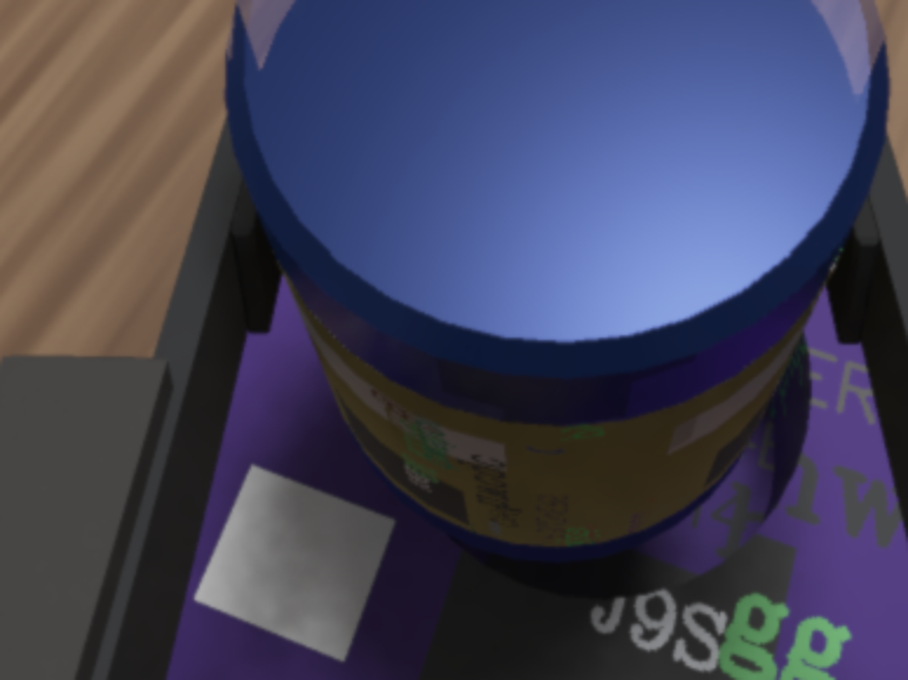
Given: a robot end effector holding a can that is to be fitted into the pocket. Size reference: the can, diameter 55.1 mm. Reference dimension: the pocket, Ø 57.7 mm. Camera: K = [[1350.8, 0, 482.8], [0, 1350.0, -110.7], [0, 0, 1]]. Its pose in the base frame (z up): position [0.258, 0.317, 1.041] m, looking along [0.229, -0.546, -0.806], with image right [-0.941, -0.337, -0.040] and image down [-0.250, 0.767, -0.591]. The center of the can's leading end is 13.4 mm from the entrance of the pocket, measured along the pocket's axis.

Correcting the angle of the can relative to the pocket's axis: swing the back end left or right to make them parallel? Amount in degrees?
Left, 0.3°

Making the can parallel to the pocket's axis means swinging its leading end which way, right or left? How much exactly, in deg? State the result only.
Right, 0.3°

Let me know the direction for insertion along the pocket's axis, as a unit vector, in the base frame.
[0.00, 0.00, -1.00]

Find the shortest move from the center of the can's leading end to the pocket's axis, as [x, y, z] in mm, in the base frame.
[-5.5, -1.8, 0.0]

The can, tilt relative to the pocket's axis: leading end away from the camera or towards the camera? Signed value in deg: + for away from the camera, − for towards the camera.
-0.1
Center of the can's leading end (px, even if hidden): (548, 324)
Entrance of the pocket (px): (592, 358)
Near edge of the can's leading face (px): (537, 545)
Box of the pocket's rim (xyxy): [377, 159, 810, 598]
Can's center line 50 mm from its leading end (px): (551, 151)
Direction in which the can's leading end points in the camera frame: [0.03, 0.59, 0.81]
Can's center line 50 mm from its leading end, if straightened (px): (548, 152)
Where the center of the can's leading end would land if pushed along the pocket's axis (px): (548, 357)
